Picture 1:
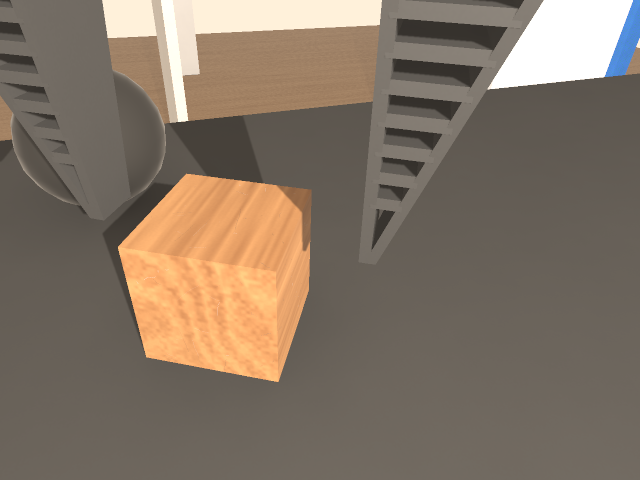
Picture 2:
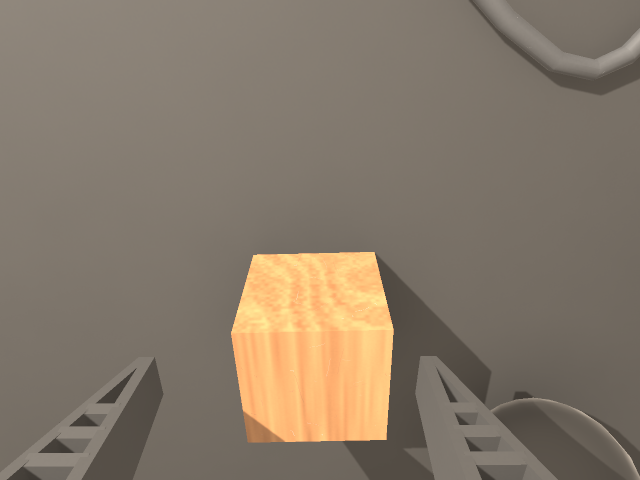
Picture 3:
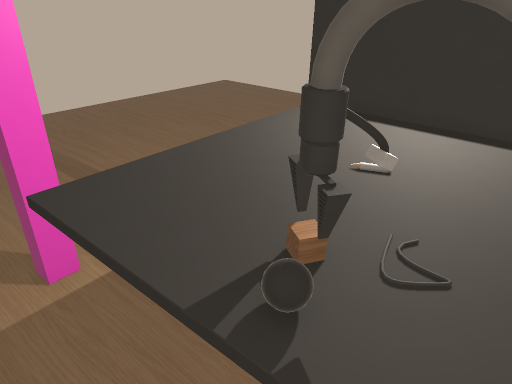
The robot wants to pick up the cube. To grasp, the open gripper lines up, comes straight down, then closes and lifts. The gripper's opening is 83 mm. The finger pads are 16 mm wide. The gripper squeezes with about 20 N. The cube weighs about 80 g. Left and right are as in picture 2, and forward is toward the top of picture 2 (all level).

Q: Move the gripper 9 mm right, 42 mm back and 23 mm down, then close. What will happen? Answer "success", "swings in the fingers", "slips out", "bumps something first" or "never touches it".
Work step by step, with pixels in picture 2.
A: Open fingertips: [218, 409] and [418, 408]
Their height above the table: 32 mm
Way in: clear.
The fingers overlap it by 19 mm from their tips.
Width at the pads: 50 mm
Once gripped, the pads press on it head-on.
Weight: about 80 g
Center of mass: [315, 340], 25 mm horizontally from the middle of where it's gripped
The pads can hold that.
Answer: success
